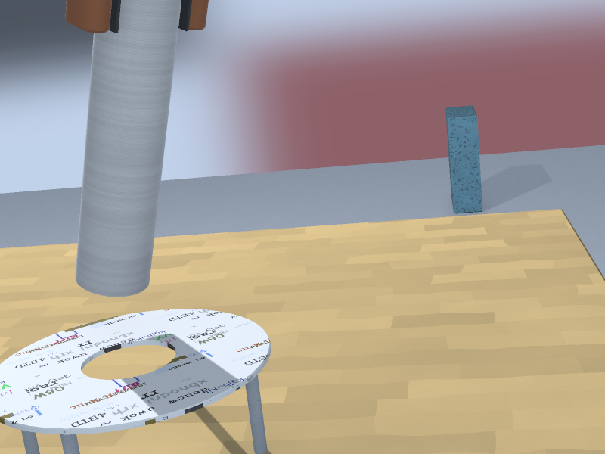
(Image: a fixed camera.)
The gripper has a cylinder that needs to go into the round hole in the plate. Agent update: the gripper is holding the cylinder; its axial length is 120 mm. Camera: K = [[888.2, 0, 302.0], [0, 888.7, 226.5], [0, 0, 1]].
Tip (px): (112, 278)
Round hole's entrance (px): (129, 359)
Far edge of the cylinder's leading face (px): (111, 262)
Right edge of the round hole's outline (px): (176, 349)
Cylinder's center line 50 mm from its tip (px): (123, 165)
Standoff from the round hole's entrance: 19.6 mm
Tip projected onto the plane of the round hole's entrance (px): (120, 323)
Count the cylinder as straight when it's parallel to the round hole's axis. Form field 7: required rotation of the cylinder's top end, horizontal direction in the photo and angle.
Left, 13.0°
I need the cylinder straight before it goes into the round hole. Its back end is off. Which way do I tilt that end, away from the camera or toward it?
Away from the camera.
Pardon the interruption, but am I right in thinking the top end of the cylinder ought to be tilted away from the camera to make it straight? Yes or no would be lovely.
Yes
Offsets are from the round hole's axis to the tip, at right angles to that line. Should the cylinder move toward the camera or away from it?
toward
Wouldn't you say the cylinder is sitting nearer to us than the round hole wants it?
No
